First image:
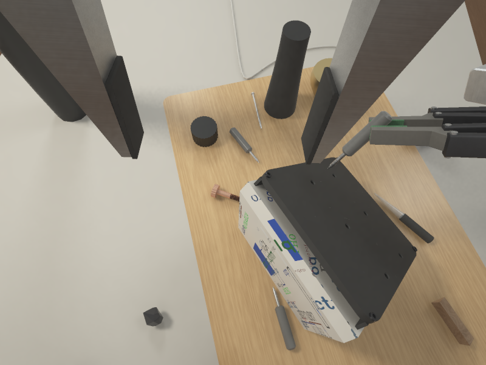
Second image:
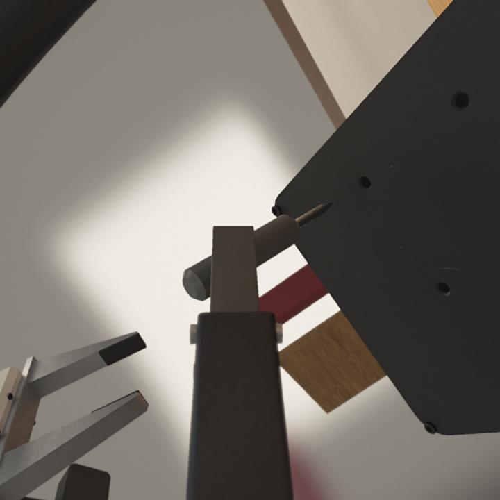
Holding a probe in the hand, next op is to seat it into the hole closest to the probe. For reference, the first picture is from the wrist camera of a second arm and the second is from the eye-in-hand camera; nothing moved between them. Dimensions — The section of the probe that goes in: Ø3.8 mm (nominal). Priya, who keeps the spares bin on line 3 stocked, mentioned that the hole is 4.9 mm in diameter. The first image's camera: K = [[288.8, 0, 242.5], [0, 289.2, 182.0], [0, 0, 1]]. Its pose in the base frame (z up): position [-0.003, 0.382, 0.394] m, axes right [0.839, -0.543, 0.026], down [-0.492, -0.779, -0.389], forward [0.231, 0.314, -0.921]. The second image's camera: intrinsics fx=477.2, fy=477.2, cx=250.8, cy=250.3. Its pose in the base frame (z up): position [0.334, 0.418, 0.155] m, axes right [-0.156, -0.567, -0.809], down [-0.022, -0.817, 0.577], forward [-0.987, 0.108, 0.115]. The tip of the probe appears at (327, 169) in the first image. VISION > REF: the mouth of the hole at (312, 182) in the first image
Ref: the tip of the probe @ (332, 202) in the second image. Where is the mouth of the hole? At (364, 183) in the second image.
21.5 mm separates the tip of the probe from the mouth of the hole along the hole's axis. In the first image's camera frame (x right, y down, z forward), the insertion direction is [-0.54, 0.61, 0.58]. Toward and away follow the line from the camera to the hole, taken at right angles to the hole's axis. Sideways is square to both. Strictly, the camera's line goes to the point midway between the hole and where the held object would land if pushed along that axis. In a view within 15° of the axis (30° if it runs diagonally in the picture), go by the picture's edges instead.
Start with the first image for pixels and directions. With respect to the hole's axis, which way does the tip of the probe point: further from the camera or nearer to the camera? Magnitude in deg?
0°
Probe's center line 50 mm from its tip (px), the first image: (367, 132)
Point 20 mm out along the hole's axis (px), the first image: (326, 170)
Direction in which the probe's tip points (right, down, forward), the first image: [-0.54, 0.61, 0.58]
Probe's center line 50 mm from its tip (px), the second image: (239, 258)
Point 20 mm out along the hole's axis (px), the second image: (334, 201)
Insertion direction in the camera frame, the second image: [0.73, -0.44, 0.52]
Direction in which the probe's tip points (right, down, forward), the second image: [0.73, -0.44, 0.52]
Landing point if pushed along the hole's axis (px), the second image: (364, 183)
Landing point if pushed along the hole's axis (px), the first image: (312, 182)
